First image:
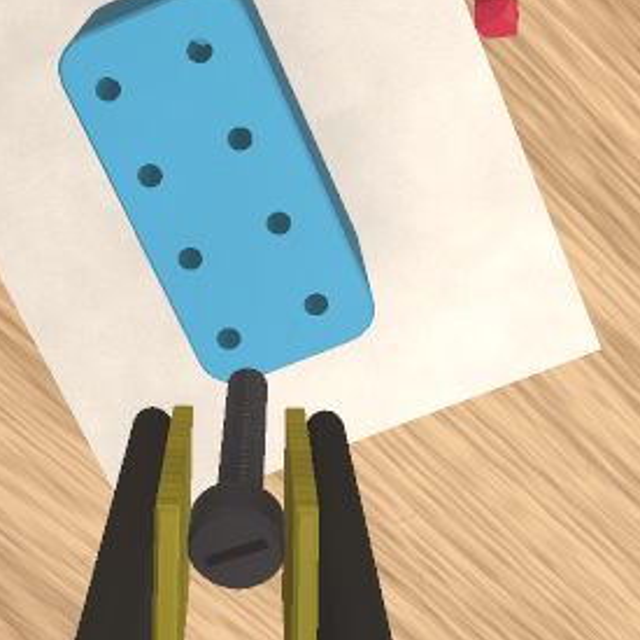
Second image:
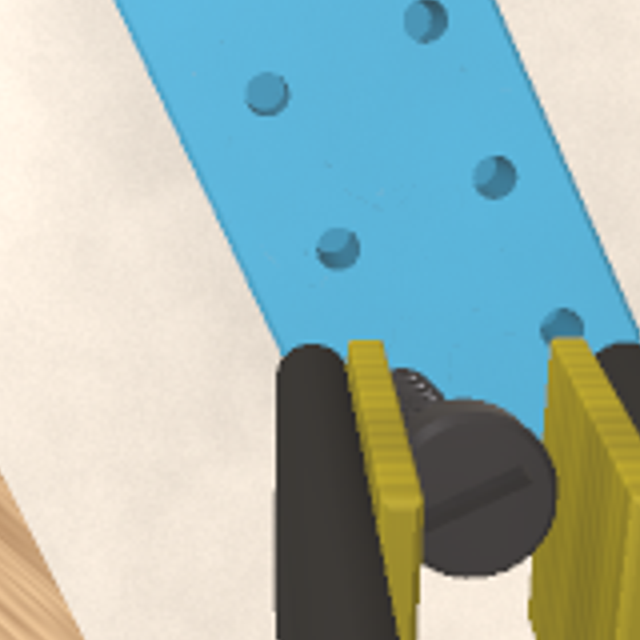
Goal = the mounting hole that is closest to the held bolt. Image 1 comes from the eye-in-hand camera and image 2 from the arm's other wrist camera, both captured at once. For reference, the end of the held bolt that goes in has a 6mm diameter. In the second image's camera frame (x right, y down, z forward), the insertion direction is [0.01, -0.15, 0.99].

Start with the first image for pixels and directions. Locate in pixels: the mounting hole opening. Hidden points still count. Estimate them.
(240,138)
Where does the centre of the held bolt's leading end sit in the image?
(247,384)
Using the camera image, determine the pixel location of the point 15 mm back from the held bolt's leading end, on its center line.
(241,466)
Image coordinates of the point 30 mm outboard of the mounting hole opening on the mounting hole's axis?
(238,192)
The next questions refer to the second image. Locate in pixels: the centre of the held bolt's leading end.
(401,401)
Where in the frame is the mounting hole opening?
(338,249)
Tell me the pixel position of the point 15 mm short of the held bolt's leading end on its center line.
(437,448)
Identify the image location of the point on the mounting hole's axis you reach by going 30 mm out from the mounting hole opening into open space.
(359,287)
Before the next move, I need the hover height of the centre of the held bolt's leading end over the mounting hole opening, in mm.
88.8
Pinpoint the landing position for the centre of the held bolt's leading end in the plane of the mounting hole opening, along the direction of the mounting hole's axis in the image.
(322,239)
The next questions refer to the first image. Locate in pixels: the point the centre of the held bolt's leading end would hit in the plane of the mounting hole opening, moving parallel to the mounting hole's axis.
(249,144)
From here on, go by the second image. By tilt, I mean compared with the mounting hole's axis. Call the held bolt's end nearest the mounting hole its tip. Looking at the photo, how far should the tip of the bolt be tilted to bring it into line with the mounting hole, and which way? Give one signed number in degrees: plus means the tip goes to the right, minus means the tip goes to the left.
3°
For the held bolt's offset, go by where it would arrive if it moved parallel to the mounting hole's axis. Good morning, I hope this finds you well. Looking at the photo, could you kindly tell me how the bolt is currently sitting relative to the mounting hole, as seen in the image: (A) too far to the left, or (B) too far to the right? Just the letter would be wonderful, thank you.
A
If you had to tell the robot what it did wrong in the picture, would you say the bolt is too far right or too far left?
I'd say it's too far left.
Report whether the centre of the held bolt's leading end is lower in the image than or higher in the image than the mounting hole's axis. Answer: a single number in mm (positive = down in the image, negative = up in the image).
-1.4
